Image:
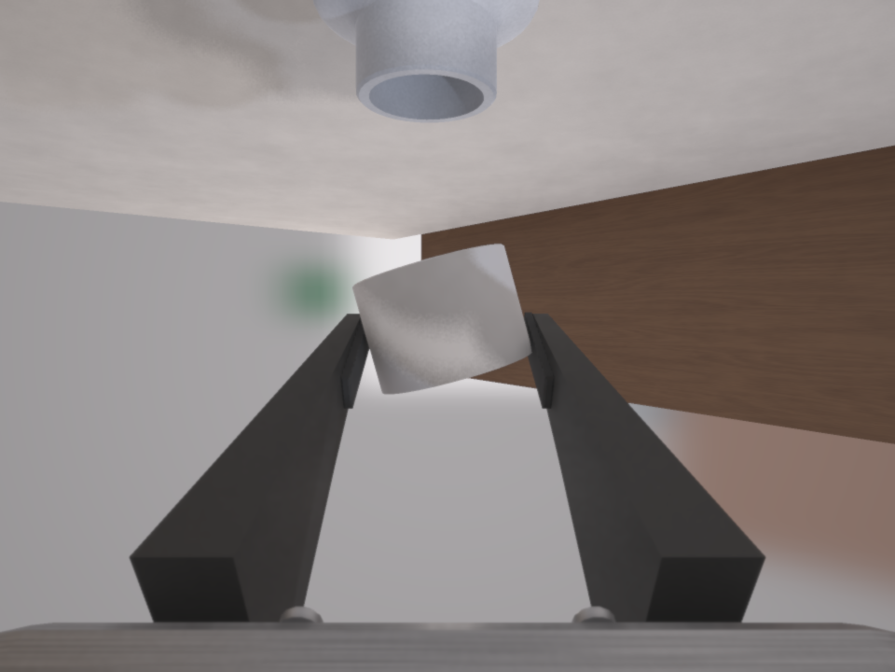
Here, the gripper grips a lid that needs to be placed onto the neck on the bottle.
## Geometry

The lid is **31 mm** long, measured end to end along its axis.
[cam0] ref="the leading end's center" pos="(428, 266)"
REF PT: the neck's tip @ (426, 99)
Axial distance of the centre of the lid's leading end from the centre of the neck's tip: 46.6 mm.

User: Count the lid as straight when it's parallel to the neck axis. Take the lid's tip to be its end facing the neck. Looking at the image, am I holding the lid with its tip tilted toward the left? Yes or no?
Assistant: Yes

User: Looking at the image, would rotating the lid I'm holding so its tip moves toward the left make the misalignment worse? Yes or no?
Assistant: Yes

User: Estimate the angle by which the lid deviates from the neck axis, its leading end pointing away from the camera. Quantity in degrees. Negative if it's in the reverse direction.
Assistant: 1
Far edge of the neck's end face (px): (426, 122)
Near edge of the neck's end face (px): (426, 69)
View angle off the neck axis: 69°
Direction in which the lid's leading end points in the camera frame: [-0.27, -0.96, -0.05]
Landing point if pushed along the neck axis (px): (427, 101)
